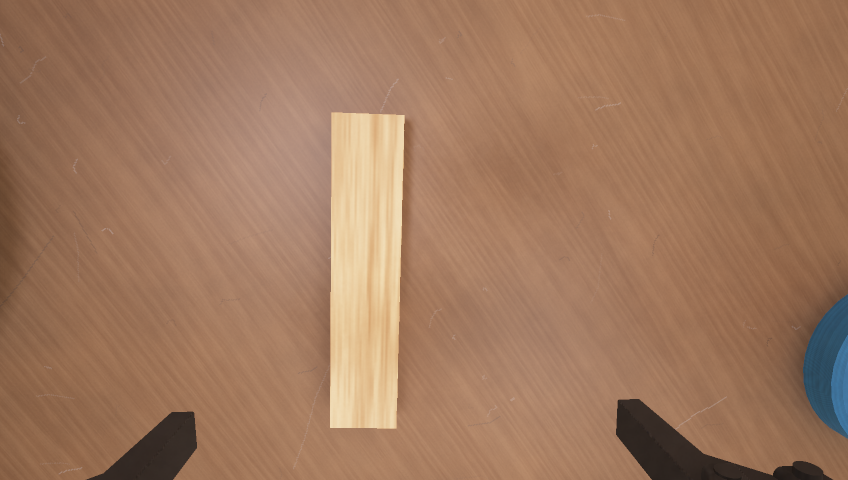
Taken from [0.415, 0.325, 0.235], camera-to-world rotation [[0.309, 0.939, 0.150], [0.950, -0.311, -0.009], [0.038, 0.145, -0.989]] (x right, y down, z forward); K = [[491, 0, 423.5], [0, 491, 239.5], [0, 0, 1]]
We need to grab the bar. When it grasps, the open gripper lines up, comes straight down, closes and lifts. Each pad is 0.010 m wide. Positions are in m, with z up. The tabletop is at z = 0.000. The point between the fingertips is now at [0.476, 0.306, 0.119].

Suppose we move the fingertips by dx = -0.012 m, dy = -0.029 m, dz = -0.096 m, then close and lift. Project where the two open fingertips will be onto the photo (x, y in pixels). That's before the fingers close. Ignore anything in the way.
[214, 310] and [455, 305]

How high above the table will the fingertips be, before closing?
0.023 m

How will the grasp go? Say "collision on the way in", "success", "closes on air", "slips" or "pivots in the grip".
closes on air
